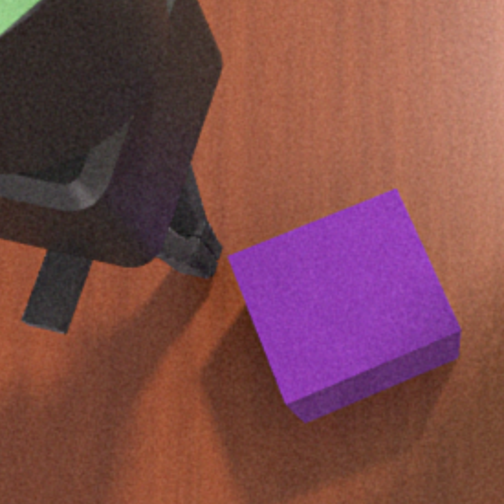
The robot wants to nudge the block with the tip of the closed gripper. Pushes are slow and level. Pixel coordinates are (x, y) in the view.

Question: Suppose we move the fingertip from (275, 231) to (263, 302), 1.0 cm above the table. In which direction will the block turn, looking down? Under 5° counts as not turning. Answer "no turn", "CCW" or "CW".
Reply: CCW

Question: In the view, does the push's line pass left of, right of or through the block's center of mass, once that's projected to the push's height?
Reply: Left of it

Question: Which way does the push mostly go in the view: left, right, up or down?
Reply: down
